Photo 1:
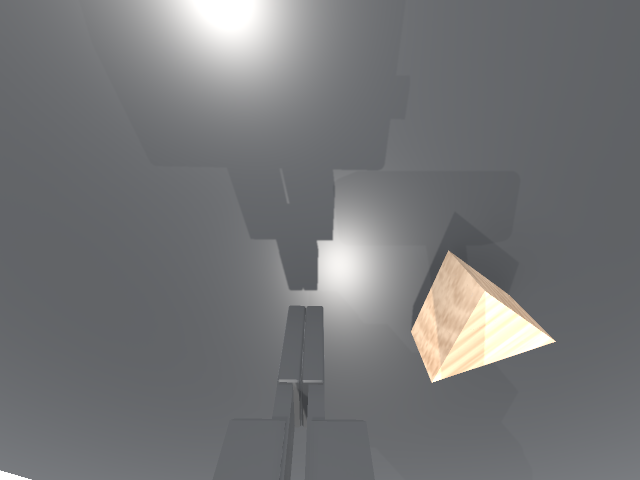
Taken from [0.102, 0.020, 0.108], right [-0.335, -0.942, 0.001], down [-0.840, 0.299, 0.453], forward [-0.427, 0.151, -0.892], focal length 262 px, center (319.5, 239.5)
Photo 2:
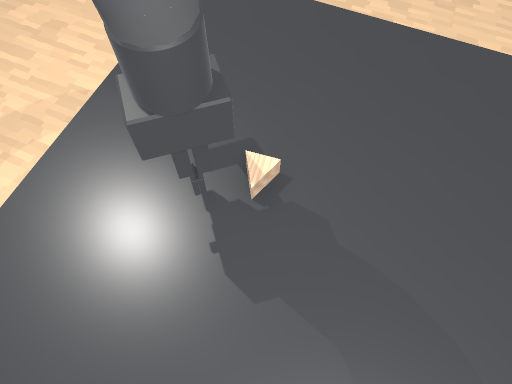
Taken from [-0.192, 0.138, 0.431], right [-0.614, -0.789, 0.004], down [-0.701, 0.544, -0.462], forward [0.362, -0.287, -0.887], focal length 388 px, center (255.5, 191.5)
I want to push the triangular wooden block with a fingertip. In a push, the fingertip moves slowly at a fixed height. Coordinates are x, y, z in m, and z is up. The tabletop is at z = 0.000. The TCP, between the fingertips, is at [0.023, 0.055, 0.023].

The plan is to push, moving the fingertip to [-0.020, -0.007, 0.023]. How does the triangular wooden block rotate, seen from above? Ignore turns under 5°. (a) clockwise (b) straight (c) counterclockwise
c

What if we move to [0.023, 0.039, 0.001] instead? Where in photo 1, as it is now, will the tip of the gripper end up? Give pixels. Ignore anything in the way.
[338, 286]

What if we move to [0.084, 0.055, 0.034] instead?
[233, 213]

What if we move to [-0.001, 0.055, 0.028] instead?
[324, 371]

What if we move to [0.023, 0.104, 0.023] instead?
[208, 353]

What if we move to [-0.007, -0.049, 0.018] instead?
[550, 307]

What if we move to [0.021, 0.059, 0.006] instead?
[302, 306]
